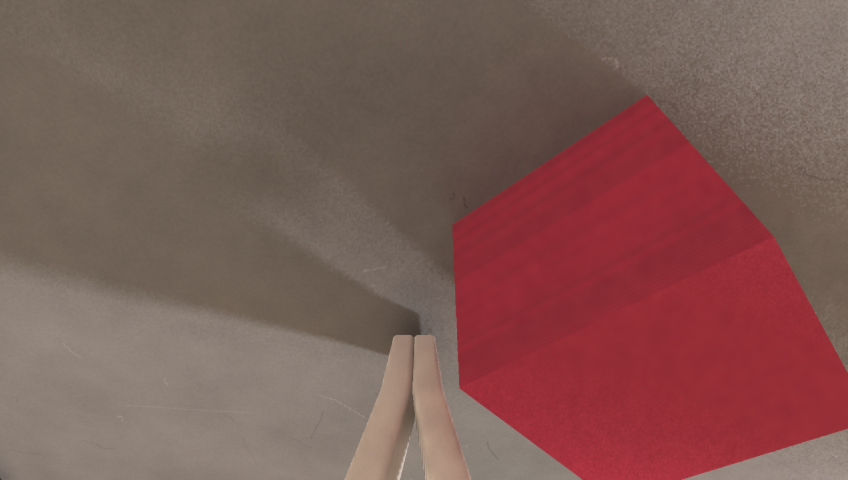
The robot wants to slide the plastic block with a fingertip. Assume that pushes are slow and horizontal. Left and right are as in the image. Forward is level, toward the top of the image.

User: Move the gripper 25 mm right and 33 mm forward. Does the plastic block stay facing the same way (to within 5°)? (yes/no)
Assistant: no

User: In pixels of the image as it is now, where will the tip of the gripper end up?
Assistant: (523, 266)

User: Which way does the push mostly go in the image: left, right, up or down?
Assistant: right

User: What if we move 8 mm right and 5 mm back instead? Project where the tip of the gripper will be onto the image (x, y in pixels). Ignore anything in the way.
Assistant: (445, 367)
